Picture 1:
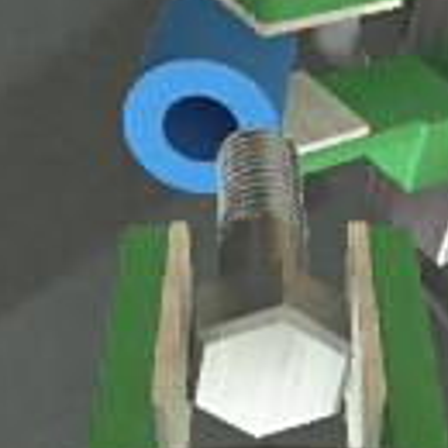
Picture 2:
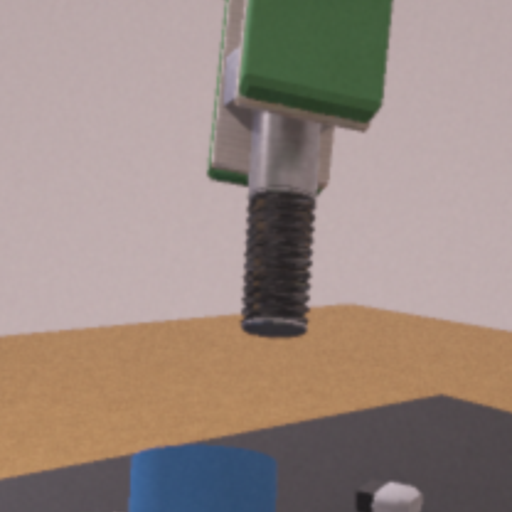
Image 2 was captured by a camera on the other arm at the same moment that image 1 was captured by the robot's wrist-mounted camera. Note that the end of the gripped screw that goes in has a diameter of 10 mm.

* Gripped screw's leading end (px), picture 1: (258, 157)
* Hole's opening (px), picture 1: (200, 129)
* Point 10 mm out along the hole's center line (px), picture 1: (189, 170)
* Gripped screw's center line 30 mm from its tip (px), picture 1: (266, 320)
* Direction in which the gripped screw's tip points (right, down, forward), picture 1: [-0.06, -0.64, 0.77]
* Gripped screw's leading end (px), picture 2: (274, 330)
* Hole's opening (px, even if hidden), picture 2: (204, 462)
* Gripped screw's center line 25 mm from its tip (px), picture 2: (284, 153)
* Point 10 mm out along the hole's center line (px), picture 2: (206, 397)
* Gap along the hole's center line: 17.4 mm
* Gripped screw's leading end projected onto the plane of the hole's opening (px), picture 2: (271, 450)
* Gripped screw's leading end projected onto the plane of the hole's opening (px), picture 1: (273, 84)
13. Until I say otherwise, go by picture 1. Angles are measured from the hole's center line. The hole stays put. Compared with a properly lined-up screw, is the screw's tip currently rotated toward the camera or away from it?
The tip is rotated 2° away from the camera.
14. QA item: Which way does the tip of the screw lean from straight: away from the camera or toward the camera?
The tip leans 2° away from the camera.
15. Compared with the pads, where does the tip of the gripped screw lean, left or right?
Left
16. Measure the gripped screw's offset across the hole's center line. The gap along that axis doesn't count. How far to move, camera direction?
9.9 mm away from the camera.
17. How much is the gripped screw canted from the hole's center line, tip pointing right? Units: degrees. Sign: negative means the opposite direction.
-8
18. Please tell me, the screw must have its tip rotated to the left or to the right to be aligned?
To the right.
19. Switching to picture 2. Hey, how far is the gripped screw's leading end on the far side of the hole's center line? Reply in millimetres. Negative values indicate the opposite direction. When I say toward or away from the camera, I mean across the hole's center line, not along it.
-8.4
